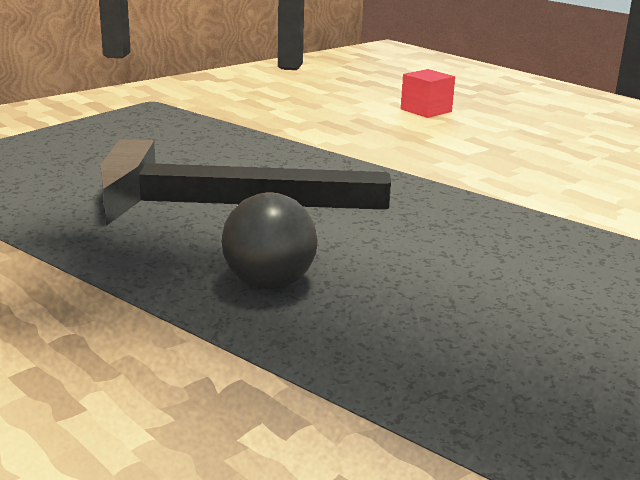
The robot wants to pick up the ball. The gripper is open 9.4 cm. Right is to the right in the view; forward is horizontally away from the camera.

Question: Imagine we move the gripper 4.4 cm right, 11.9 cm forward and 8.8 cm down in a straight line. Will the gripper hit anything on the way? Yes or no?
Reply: No
